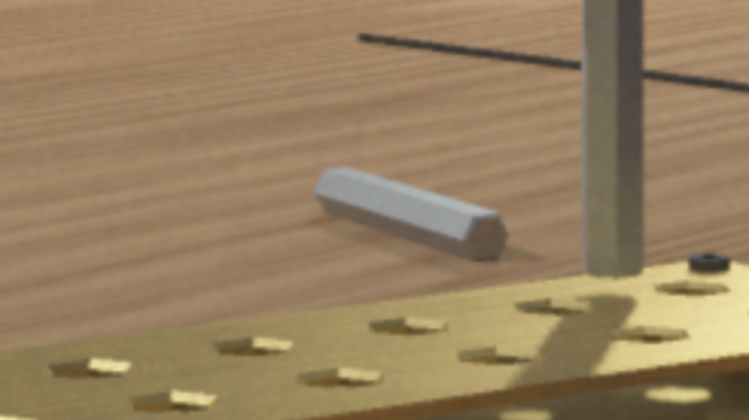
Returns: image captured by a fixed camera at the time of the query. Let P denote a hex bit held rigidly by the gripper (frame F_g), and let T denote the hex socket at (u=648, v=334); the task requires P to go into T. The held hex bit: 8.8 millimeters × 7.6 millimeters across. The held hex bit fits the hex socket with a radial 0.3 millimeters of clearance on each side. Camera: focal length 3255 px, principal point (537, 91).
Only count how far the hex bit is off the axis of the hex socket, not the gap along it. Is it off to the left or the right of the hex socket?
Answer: left

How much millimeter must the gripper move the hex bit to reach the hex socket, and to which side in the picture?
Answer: 5 mm to the right

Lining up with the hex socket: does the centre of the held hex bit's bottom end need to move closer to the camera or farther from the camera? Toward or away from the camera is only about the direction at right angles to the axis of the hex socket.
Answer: closer

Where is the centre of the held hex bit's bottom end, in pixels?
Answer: (613, 273)

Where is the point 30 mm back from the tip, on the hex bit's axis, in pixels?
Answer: (612, 47)

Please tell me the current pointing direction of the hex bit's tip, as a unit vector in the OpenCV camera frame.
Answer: [0.01, 0.99, 0.14]

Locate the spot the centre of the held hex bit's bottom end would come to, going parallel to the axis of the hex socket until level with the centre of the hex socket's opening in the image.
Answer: (612, 292)
